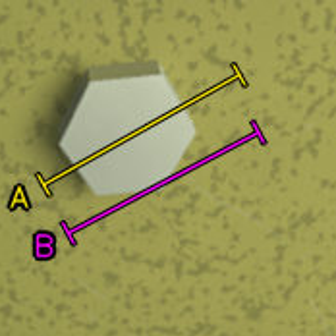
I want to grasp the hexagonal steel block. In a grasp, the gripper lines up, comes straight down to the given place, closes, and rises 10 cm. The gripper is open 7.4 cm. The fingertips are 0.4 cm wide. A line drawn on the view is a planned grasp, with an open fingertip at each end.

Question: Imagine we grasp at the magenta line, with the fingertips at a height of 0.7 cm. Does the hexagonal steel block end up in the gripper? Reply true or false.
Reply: false
